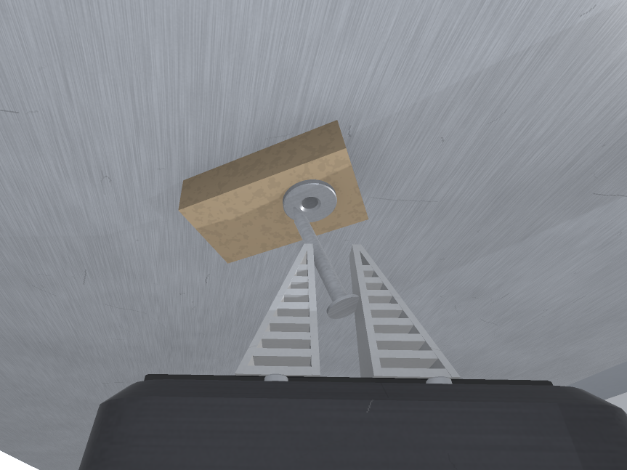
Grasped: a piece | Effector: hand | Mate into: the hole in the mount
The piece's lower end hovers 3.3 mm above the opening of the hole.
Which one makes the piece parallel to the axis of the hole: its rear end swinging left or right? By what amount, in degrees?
left, 14 degrees
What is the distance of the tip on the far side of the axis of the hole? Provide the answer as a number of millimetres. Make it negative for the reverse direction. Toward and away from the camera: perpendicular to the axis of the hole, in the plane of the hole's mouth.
-3.1
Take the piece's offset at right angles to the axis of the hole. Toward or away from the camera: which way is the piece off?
Toward the camera
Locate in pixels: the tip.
[294, 207]
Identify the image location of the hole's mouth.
[310, 204]
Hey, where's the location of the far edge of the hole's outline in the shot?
[310, 210]
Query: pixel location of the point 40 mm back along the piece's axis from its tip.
[334, 287]
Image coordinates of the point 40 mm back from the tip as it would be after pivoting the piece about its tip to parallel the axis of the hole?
[305, 295]
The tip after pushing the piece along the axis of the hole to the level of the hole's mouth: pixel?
[293, 201]
